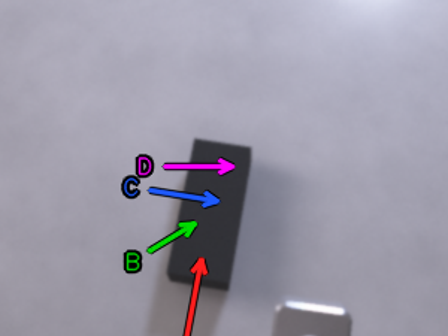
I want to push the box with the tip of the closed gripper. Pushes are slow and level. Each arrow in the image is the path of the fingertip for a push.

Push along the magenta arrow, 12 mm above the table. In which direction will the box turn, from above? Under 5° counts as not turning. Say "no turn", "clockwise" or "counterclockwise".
clockwise
